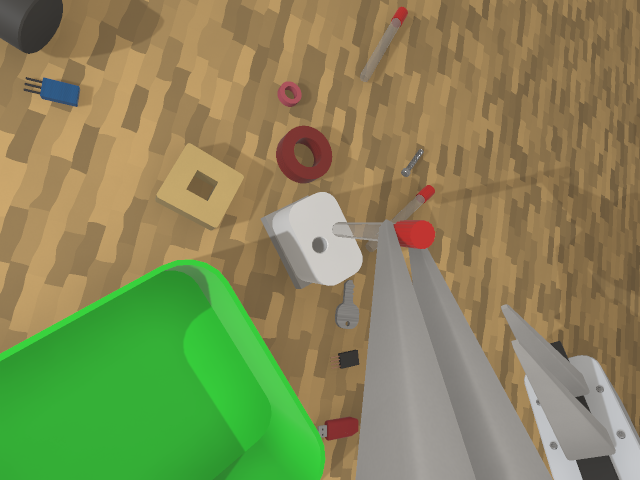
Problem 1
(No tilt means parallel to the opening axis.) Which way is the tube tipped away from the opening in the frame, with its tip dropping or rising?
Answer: rising
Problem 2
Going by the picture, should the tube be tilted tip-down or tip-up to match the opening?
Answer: tip-down
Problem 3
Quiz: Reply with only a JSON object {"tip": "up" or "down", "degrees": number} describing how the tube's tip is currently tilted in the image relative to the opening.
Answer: {"tip": "up", "degrees": 5}
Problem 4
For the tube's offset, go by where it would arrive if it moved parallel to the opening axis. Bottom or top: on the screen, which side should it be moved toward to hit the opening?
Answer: bottom
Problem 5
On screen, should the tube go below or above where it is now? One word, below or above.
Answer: below
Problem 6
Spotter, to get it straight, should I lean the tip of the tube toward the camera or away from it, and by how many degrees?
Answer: Toward the camera, 2°
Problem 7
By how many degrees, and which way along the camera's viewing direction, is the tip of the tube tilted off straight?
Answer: 2° away from the camera
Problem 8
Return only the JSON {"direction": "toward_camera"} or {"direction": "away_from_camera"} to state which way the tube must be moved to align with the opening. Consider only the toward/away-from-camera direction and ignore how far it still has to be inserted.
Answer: {"direction": "toward_camera"}
